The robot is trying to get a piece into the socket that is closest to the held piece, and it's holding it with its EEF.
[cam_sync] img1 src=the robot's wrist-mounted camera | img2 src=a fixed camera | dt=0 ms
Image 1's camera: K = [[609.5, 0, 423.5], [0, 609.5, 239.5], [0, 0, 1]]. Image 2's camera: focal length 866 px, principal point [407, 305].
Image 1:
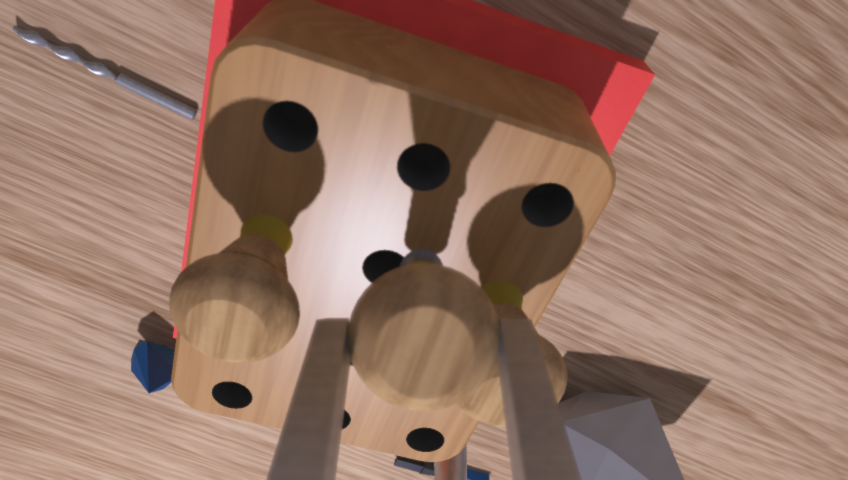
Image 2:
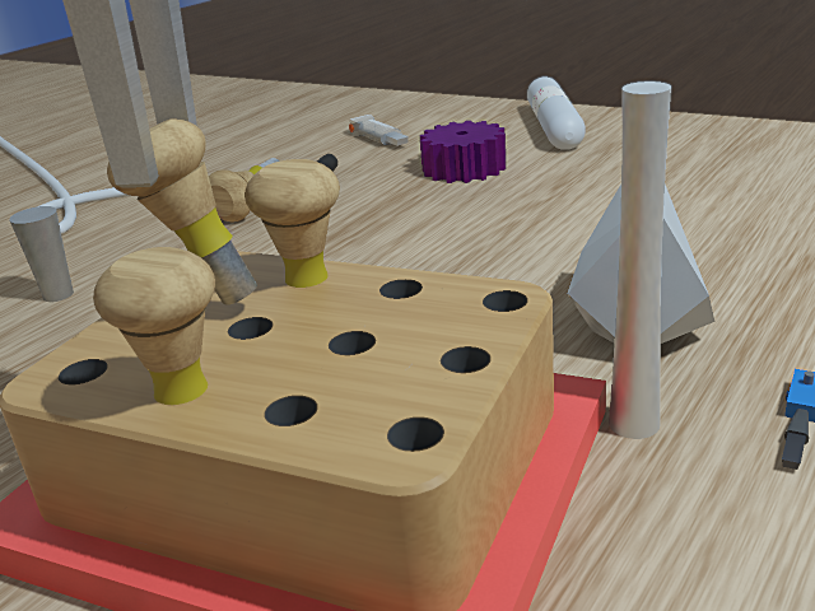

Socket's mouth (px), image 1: [386, 269]
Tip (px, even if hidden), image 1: [421, 269]
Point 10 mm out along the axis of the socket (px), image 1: [383, 292]
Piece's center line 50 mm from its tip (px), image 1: [424, 349]
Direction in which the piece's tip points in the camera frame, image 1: [-0.01, -0.23, 0.97]
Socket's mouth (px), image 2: [250, 328]
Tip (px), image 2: [240, 294]
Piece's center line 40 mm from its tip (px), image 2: [166, 173]
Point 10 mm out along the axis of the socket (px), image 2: [244, 296]
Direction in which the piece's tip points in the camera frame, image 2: [0.44, 0.83, 0.36]
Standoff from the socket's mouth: 5.7 mm
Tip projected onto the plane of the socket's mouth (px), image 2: [244, 312]
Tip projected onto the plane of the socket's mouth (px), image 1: [422, 256]
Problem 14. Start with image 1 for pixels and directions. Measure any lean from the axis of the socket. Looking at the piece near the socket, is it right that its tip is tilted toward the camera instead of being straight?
No
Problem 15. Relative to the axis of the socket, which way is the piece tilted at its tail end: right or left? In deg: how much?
Right, 0.4°
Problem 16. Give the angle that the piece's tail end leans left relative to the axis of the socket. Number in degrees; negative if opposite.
-0.4
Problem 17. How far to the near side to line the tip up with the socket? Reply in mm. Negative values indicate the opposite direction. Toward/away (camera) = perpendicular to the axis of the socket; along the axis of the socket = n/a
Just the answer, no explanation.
-5.3
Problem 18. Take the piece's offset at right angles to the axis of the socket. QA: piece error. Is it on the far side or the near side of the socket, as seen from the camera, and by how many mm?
Near side, 5.3 mm
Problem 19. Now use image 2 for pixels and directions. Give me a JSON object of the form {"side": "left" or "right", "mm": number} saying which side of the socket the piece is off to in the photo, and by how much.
{"side": "left", "mm": 0.8}
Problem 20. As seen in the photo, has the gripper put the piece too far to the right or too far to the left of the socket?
It has put it too far to the left.
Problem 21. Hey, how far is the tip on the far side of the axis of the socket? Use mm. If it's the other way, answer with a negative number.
10.6
